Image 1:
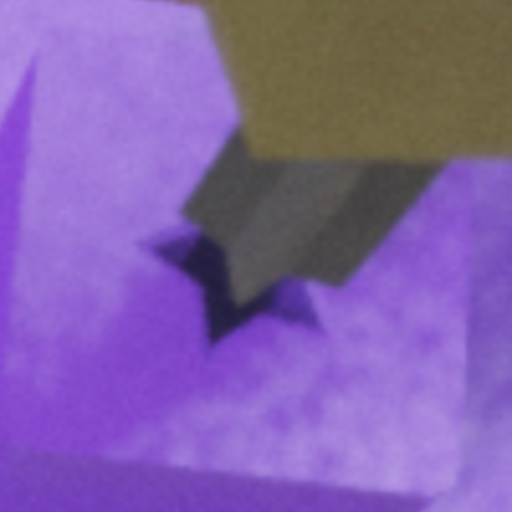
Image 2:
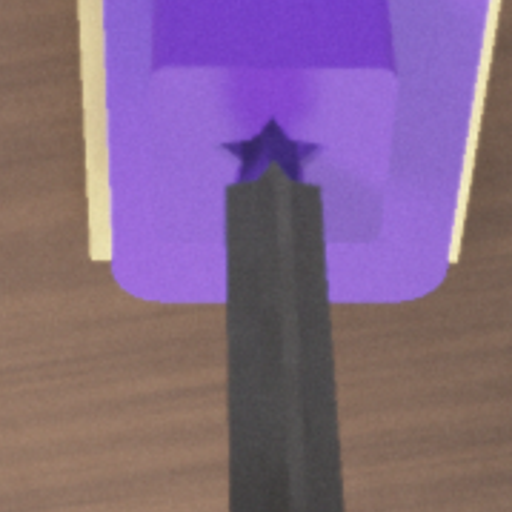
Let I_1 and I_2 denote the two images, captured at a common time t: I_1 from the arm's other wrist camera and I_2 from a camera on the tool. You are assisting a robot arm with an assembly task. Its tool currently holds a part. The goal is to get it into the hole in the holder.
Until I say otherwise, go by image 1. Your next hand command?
It's lined up and straight, so push it straight in.
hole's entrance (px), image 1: (250, 259)
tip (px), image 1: (270, 227)
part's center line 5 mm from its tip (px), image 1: (297, 191)
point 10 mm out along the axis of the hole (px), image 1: (302, 189)
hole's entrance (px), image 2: (270, 159)
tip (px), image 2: (272, 196)
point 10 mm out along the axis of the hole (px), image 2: (274, 240)
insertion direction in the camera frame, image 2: [-0.03, -0.70, 0.72]
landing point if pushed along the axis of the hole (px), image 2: (270, 158)
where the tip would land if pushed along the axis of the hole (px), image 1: (246, 259)
